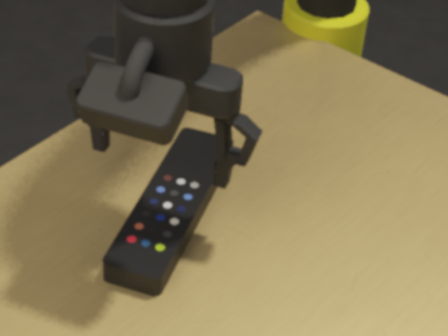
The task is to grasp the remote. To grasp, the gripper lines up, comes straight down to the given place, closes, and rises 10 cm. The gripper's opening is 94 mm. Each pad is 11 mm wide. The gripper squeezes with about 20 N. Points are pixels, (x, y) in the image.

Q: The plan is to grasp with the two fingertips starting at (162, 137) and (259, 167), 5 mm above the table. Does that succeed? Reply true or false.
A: true
